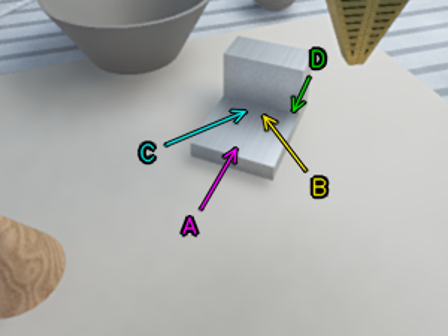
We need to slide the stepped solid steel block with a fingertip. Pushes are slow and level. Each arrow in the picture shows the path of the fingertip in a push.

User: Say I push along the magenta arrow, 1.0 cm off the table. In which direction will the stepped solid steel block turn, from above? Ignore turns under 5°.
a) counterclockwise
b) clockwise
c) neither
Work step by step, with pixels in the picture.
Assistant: The push goes from [201, 208] to [235, 149].
In the picture, it goes mostly up.
The center of mass is at [260, 98]. Projected to the push's height, it's at [259, 107].
The push's line passes through the center of mass.
Pushing up, through the center of mass, slides it with almost no turn.
Answer: c
